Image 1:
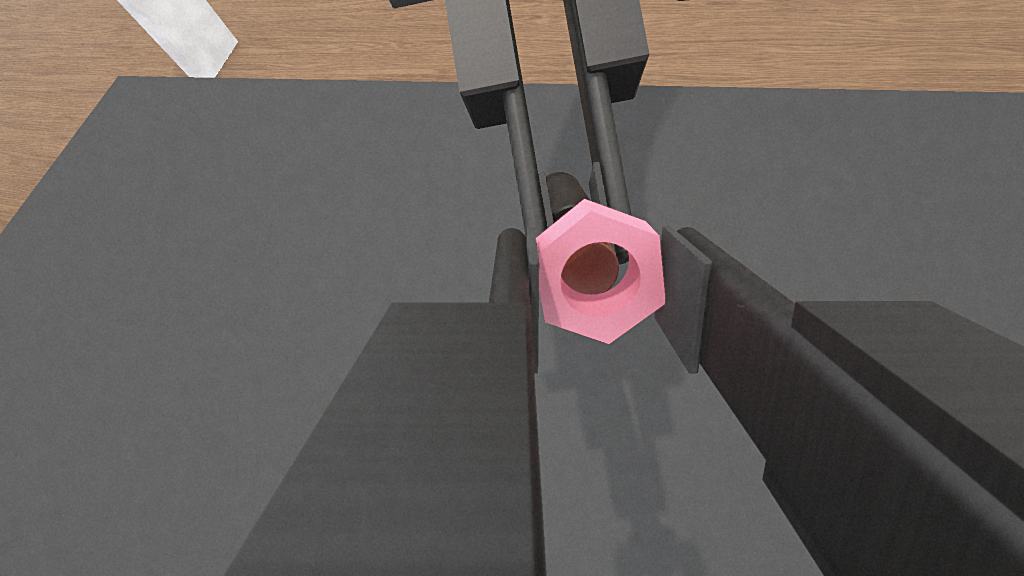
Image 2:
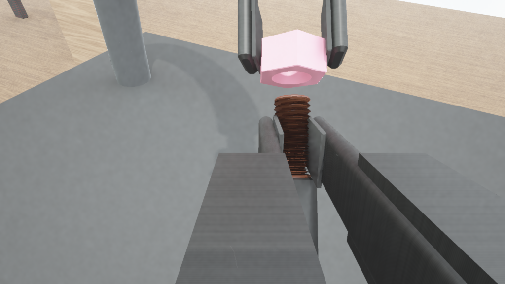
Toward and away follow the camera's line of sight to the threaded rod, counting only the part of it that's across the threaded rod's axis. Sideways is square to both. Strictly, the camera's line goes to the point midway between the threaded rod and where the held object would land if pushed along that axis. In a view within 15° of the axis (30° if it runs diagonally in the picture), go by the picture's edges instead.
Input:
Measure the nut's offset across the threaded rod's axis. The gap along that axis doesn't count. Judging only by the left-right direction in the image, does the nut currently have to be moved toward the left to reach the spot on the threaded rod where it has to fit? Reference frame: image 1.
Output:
Yes

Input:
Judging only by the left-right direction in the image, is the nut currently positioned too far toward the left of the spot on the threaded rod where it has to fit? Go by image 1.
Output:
No

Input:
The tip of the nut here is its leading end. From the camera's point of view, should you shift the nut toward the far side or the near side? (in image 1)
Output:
The far side
